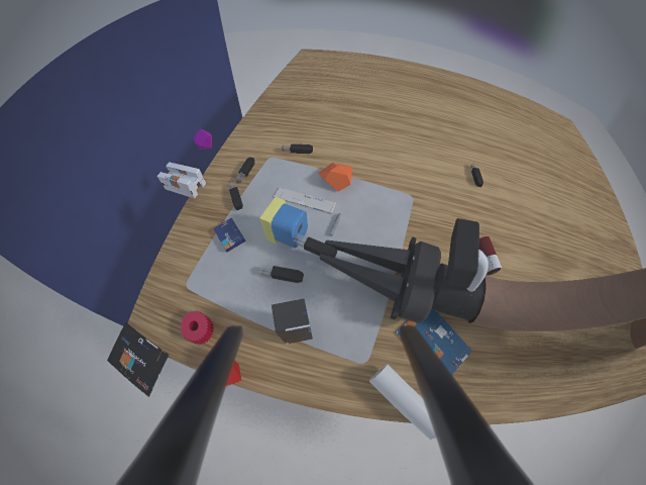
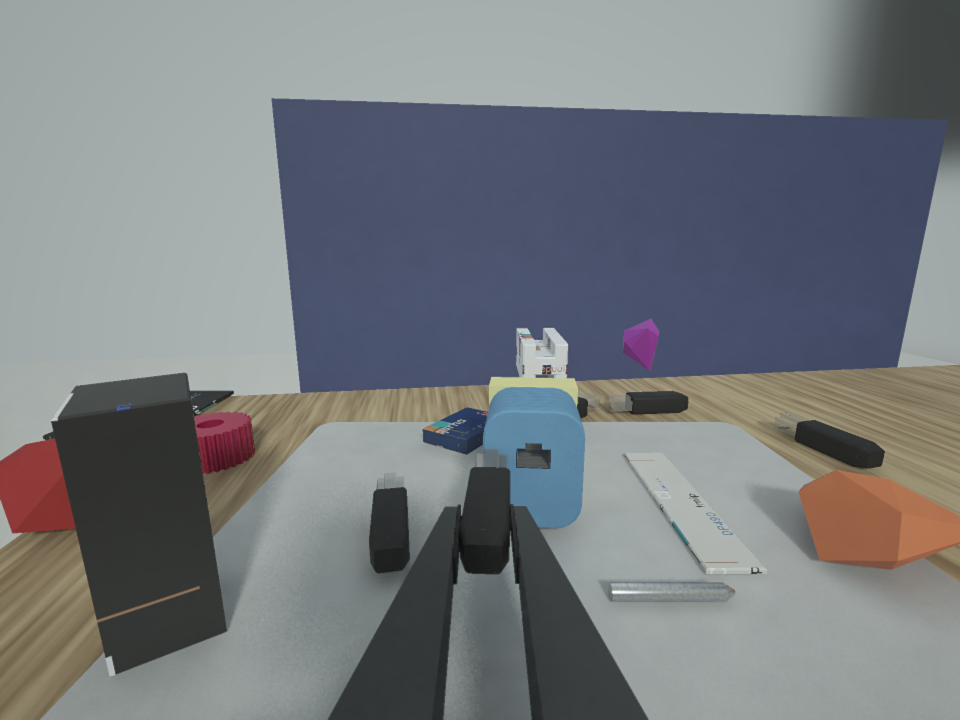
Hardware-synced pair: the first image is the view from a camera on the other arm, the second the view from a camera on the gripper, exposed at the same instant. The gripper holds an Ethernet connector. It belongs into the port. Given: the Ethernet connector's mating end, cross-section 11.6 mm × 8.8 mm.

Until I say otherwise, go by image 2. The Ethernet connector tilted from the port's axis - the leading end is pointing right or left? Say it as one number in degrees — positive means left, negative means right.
+1.5
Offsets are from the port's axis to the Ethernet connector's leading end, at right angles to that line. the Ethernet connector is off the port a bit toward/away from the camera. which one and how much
away, 2.3 mm
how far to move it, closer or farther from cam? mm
closer, 2.3 mm
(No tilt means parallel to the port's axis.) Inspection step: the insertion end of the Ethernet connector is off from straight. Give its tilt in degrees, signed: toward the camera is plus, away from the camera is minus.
2.0°
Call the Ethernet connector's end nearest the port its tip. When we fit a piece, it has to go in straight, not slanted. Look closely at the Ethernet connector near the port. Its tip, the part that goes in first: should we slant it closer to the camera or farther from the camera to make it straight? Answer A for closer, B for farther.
B
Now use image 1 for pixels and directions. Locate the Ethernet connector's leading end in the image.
(294, 238)
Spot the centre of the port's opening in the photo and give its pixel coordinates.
(300, 228)
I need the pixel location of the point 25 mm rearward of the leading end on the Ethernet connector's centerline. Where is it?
(313, 246)
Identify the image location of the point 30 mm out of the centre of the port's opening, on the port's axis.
(322, 237)
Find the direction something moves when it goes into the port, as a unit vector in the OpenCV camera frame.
[-0.90, -0.37, 0.24]
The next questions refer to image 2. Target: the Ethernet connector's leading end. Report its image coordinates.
(492, 461)
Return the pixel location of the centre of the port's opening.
(533, 458)
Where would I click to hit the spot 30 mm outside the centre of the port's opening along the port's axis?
(535, 501)
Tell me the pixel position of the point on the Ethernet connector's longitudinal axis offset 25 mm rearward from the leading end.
(488, 498)
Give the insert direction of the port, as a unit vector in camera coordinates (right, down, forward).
[0.09, -0.23, 0.97]
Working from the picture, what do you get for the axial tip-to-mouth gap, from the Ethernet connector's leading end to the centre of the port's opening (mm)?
0.4 mm
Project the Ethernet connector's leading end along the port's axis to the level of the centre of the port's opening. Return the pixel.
(492, 461)
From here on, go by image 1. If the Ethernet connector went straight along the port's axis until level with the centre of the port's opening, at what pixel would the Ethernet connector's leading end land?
(294, 238)
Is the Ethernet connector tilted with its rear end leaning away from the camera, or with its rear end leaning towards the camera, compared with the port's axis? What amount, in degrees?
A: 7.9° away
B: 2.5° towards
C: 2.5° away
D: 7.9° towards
C
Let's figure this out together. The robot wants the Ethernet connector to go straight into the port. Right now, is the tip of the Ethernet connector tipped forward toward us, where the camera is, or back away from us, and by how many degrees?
Forward toward us, 2.5 degrees.
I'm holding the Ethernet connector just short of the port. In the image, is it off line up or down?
down
